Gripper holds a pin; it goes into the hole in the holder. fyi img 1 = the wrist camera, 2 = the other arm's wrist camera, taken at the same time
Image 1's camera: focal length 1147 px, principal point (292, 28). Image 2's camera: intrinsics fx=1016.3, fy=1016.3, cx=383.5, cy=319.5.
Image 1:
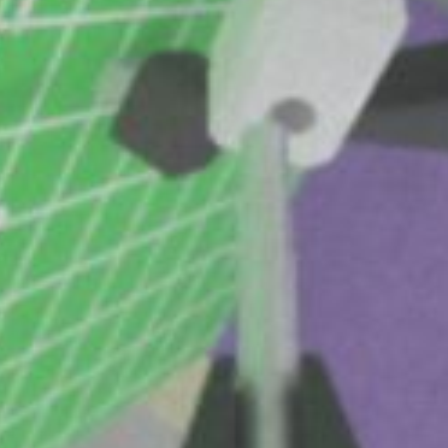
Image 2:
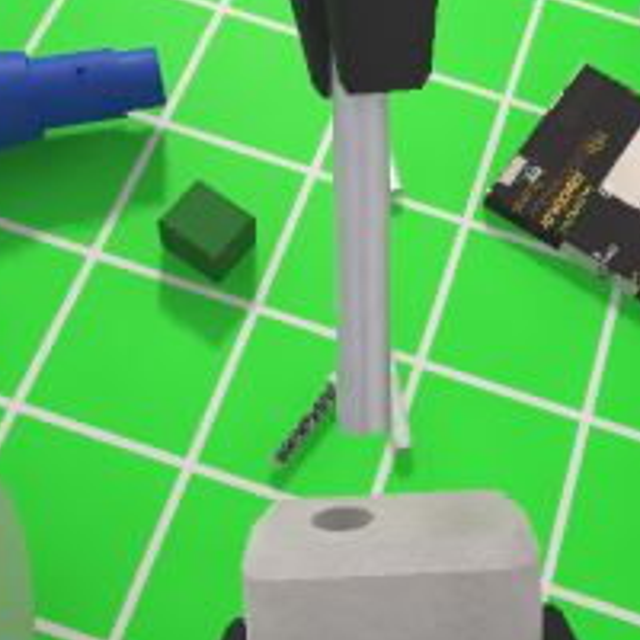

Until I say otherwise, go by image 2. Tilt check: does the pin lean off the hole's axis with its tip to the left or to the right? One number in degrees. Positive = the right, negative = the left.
-2
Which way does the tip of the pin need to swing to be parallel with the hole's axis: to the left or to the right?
right
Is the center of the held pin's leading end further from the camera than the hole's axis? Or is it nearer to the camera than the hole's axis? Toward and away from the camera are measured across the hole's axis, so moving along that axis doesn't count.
further
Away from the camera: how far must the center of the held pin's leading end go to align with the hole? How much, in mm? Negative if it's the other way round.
-4
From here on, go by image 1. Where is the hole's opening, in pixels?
(291, 117)
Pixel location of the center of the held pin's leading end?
(264, 139)
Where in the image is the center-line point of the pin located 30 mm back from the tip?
(268, 372)
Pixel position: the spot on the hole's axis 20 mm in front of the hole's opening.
(299, 253)
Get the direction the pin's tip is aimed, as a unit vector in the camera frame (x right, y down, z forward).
[-0.03, -0.59, 0.81]
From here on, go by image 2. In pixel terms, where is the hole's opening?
(342, 518)
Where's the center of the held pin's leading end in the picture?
(364, 427)
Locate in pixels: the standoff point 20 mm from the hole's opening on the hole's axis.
(329, 306)
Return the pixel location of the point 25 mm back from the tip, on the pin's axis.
(361, 162)
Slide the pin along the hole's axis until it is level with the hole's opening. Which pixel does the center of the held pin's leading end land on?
(368, 500)
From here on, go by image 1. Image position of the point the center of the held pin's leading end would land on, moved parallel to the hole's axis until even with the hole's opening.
(263, 92)
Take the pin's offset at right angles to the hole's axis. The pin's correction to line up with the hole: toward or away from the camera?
Away
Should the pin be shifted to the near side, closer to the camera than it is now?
No
